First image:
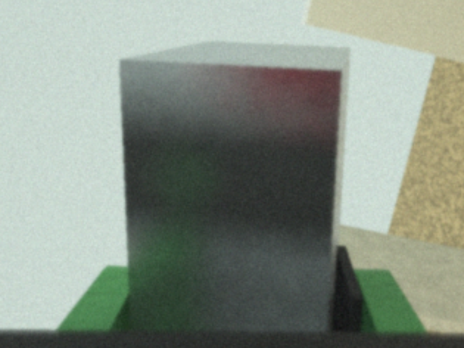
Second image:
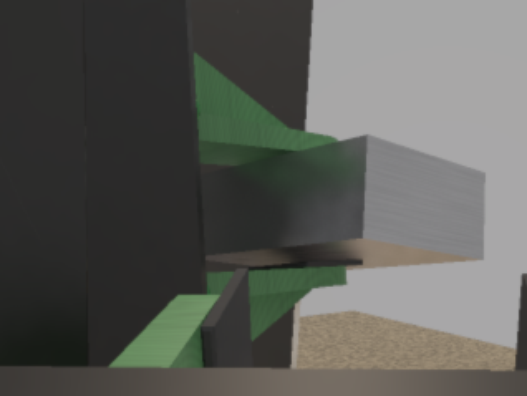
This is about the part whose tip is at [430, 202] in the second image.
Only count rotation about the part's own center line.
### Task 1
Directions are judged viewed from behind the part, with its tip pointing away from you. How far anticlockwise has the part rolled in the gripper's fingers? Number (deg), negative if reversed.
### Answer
8

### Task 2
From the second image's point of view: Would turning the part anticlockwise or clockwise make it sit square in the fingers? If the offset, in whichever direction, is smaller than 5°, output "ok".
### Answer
anticlockwise

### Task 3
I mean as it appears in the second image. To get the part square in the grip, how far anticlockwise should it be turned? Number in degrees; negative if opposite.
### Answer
8
